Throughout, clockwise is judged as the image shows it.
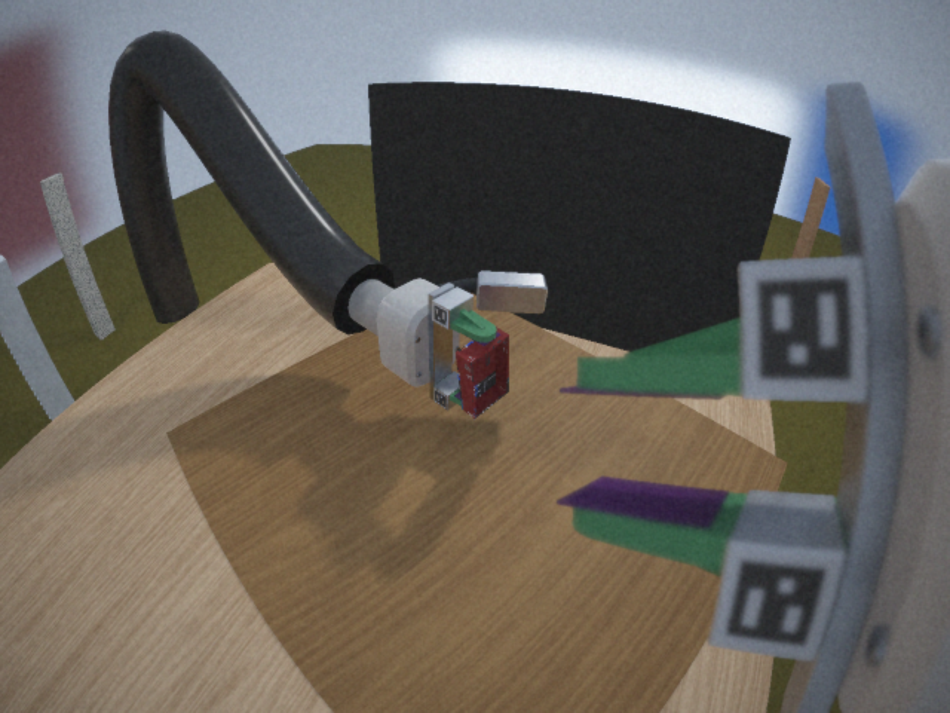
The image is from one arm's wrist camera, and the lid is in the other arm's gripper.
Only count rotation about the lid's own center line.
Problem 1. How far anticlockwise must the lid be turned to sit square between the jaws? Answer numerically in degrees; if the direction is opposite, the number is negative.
-7.6
